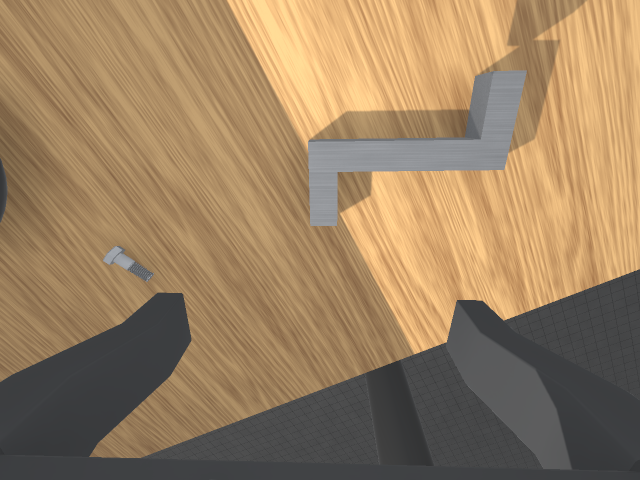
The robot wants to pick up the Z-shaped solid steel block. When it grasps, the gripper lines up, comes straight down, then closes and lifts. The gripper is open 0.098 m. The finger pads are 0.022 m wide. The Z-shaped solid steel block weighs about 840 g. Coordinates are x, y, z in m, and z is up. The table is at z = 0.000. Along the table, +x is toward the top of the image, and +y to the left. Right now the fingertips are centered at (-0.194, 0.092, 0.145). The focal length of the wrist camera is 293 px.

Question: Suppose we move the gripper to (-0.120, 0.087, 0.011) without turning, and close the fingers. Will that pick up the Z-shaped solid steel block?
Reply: No

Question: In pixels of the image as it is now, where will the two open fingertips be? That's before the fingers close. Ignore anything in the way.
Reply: (258, 109) and (399, 112)

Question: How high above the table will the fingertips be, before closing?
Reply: 0.011 m

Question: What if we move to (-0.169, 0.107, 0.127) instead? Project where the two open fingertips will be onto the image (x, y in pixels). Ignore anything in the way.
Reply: (159, 236) and (406, 242)
